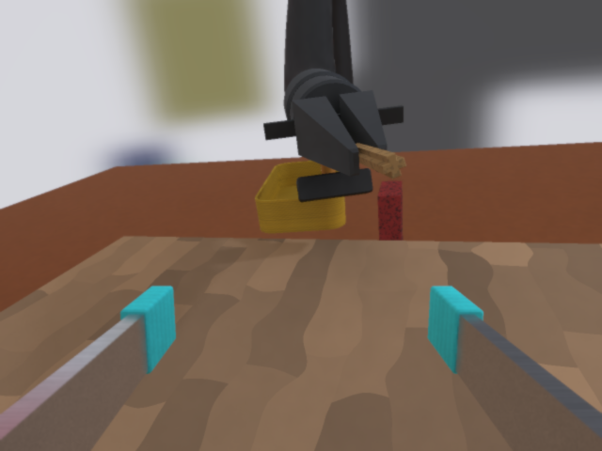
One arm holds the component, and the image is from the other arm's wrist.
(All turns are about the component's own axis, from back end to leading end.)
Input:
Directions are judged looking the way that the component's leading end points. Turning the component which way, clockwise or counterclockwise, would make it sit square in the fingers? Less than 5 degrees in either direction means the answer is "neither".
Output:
Counterclockwise
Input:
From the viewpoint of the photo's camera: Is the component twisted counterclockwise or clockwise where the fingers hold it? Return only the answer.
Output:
Counterclockwise
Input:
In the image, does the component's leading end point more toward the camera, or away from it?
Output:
Toward
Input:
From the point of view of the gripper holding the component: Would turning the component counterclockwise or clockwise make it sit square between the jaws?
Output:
Counterclockwise
